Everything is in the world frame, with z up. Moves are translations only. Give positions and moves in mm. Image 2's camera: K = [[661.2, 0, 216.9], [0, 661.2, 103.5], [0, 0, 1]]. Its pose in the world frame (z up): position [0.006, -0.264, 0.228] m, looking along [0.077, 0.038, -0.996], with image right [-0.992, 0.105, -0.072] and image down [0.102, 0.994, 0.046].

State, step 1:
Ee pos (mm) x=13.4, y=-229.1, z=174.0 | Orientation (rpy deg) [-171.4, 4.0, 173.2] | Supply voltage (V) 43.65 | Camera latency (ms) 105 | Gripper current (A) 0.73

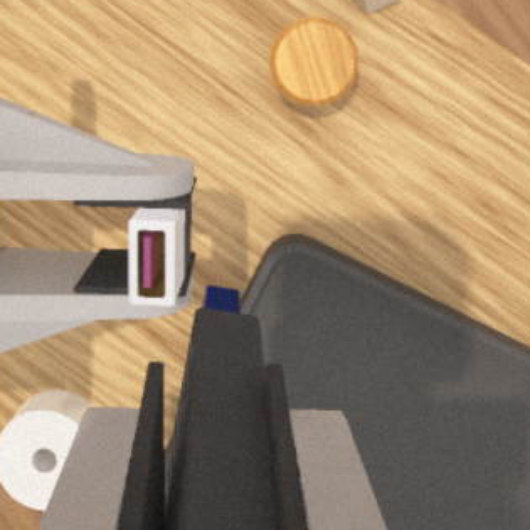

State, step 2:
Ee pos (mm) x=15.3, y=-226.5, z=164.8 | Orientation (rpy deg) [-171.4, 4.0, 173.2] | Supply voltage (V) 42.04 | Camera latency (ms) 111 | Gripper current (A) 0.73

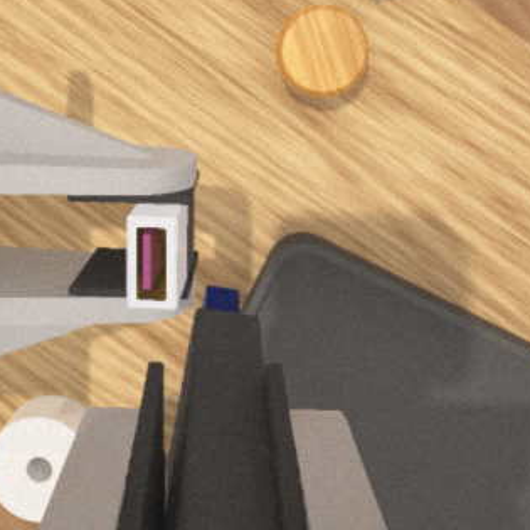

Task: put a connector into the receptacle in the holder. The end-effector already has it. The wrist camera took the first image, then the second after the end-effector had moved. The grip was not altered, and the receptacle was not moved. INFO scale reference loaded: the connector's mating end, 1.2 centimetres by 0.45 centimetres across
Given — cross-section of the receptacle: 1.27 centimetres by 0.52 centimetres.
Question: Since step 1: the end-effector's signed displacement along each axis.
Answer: x=1.9, y=2.6, z=-9.2

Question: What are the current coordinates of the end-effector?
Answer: x=15.3, y=-226.5, z=164.8
